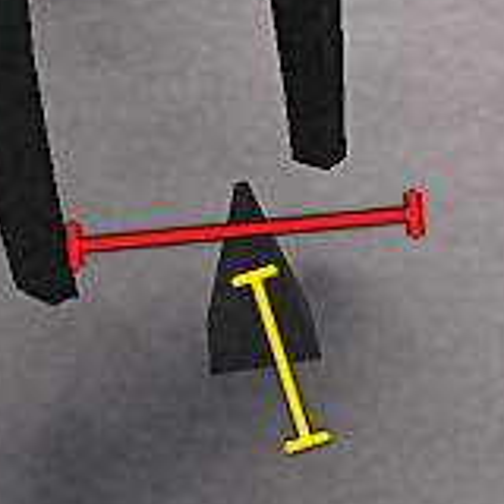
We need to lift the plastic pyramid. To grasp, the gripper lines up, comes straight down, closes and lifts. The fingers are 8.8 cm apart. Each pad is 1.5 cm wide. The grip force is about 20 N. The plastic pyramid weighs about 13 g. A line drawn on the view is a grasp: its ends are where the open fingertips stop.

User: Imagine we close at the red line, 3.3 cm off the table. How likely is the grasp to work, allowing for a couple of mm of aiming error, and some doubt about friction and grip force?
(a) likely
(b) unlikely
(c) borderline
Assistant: a
